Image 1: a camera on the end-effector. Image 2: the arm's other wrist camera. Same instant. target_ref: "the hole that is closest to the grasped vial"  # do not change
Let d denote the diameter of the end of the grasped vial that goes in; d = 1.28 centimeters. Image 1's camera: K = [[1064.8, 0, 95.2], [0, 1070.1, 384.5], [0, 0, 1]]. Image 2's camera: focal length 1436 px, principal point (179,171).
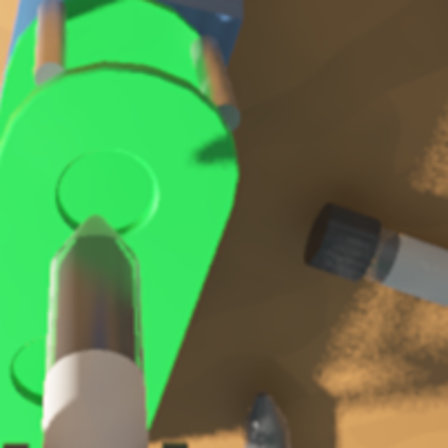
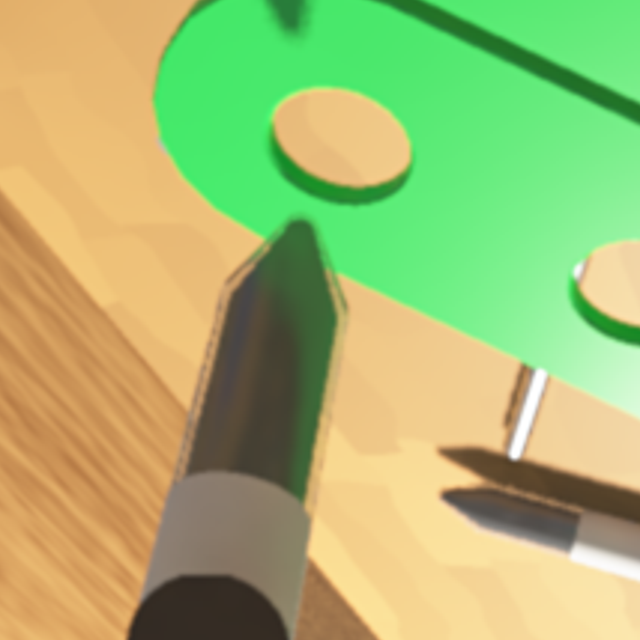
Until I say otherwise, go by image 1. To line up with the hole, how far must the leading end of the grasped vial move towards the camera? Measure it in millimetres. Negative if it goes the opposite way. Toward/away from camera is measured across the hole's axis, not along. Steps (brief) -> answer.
Image 1: tip at (95,223), hole at (106,196)
Image 2: tip at (302,222), hole at (337,149)
Let g be the gap along the axis, d the offset away from image 1's camera, and s the offset to the right in image 1
s ≈ -2.0 mm
In image 1 it looks 3.8 mm out along the axis: 0.48 g + 0.88 d + 0.01 s = 3.8
In image 2 it looks 8.4 mm out along the axis: 0.69 g - 0.13 d - 0.72 s = 8.4
Solving: g = 9.9 mm, d = -1.1 mm
So: -1.1
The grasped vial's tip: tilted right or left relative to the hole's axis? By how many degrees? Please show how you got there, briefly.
Tip at (95,223)
30 mm back along its center line: (95,359)
If it were straight, that would be at (101,340)
The difference has a component of 6.7 px left
At about 7.65 px/mm, that's 6.7 / 7.65 = 0.9 mm
Its rear end leans asin(0.9 / 30) = 2° that way, so its tip points right
So: 2 degrees right
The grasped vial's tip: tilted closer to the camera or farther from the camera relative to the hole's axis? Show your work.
If it were straight, the grasped vial would be seen about 30° from end-on
It's seen about 36° from end-on
Its rear end leans 36 - 30 = 6° farther from the camera, so its tip points closer to the camera
So: closer
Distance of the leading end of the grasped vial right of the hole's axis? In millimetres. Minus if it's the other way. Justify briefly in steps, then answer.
Tip at (95,223), hole at (106,196)
Gap along the axis ≈ 9.9 mm
Pushed straight in, it lands at (94,191)
Its miss has a component of 12.5 px left
Scale that way ≈ 6.27 px/mm
Offset = 12.5 / 6.27 = 2.0 mm
So: -2.0
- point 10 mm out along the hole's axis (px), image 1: (109,228)
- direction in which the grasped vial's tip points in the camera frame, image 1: [0.00, -0.70, 0.71]
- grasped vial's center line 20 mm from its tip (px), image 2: (269,375)
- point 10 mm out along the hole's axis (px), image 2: (313,211)
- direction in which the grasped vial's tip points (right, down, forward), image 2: [0.21, -0.69, 0.69]
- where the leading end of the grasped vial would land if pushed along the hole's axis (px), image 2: (326,160)
